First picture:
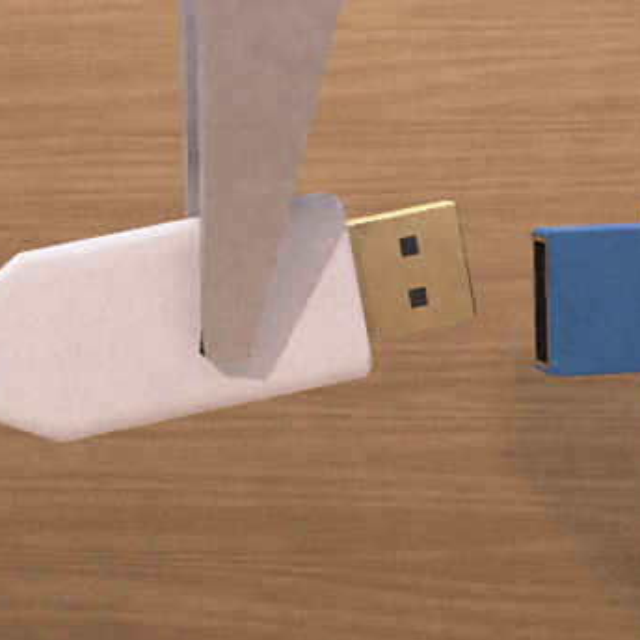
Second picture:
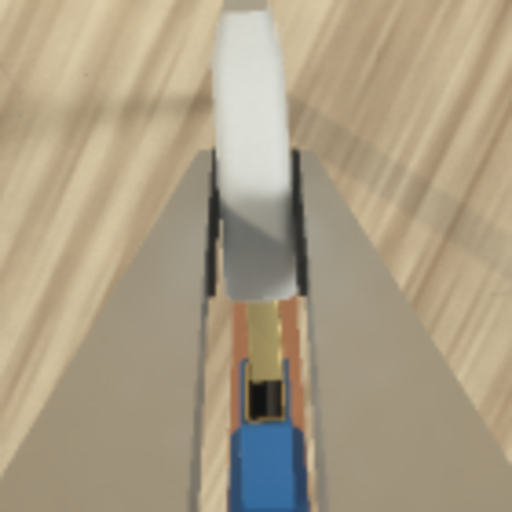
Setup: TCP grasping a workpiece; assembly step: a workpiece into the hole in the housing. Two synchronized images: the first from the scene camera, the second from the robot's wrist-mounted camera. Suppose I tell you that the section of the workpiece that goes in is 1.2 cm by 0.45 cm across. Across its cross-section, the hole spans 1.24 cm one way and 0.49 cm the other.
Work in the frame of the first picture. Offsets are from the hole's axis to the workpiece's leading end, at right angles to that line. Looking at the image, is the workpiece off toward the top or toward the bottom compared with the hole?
It's off toward the top of the image.
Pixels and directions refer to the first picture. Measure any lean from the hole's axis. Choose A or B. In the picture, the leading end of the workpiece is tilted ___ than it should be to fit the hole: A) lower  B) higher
B
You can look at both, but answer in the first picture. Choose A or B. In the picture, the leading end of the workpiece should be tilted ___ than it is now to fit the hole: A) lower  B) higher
A
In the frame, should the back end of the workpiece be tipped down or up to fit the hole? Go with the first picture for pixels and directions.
up
